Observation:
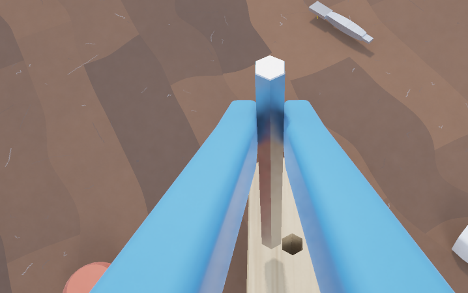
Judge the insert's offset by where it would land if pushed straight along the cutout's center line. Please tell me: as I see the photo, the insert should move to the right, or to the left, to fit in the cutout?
To the right
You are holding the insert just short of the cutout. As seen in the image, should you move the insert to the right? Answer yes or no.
Yes
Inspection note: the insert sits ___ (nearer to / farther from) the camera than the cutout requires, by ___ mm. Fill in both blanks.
Nearer to, 2.7 mm
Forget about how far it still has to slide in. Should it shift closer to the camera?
No
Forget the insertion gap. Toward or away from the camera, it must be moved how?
Away from the camera
